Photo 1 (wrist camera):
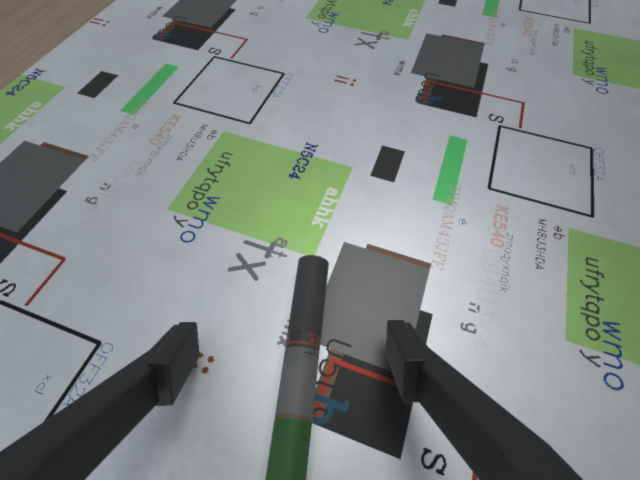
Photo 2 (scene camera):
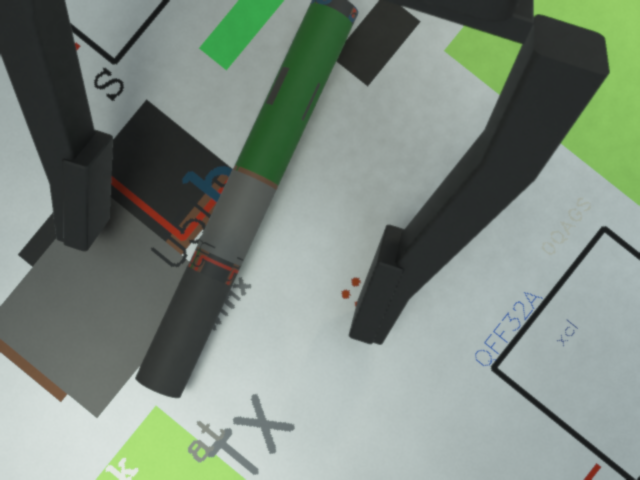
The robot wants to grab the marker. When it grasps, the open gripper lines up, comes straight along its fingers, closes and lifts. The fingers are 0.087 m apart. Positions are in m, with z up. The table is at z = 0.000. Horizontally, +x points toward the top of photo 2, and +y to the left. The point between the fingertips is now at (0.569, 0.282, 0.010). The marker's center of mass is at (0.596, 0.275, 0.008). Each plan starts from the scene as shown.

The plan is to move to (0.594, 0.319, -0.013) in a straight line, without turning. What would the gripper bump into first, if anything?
The table

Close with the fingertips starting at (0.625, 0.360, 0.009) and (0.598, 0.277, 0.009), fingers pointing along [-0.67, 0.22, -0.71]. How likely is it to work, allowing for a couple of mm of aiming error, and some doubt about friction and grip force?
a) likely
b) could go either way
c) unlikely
c

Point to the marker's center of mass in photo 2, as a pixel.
(248, 193)

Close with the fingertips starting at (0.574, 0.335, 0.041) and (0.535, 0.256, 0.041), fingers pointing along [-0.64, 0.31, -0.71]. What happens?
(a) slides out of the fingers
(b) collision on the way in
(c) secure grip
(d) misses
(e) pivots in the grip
d

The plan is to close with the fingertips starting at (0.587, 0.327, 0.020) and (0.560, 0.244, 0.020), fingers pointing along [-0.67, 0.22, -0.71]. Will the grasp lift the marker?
No.

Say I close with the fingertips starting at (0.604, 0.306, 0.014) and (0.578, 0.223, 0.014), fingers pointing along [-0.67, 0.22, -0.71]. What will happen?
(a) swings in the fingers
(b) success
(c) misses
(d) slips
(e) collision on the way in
b

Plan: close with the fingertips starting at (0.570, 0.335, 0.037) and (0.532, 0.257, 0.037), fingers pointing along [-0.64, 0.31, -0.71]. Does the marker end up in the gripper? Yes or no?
No

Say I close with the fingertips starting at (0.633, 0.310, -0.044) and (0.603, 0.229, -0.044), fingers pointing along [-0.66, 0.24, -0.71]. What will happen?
A finger hits the table on the way in.

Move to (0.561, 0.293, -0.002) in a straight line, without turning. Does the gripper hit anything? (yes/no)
yes

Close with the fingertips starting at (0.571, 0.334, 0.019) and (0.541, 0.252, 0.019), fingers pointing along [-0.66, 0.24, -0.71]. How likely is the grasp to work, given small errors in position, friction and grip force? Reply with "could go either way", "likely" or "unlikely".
could go either way
